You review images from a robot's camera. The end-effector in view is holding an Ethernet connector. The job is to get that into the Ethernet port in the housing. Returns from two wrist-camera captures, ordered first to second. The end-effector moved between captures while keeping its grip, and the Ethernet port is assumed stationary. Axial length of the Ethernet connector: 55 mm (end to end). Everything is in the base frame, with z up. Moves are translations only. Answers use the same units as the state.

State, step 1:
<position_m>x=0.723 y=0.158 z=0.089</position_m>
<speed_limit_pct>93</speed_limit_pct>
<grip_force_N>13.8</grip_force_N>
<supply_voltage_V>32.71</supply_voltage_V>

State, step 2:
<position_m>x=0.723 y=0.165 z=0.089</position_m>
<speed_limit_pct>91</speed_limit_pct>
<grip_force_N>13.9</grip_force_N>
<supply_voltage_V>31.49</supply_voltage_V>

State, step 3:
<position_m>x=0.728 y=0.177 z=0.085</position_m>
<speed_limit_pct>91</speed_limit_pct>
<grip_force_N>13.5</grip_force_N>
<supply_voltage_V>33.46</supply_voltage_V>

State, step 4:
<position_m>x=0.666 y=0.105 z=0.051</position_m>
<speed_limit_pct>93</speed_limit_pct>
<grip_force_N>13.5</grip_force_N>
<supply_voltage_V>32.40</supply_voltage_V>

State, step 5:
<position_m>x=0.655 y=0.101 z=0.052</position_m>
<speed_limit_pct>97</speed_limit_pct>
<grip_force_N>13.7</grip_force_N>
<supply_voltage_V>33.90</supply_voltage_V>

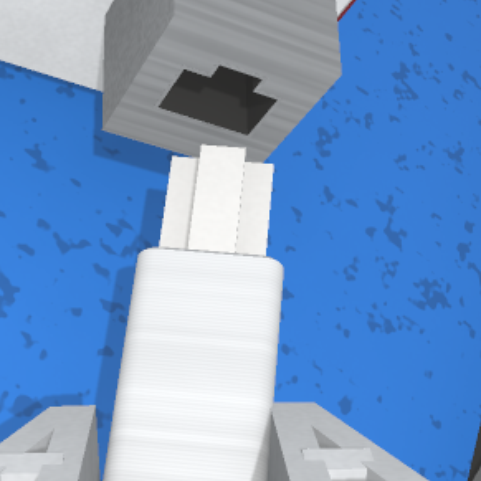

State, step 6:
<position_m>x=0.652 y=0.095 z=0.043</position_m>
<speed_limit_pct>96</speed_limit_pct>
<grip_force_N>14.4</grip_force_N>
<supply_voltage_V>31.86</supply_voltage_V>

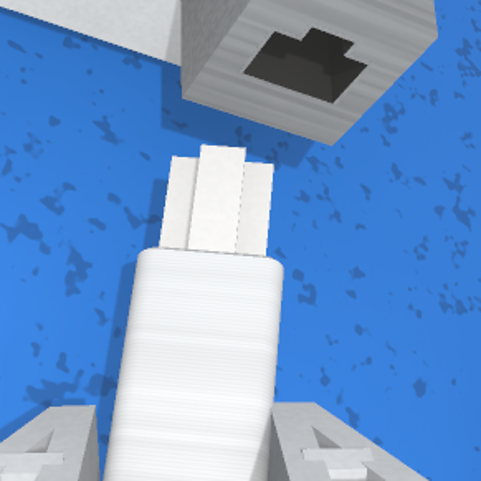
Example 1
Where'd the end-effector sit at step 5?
x=0.655 y=0.101 z=0.052
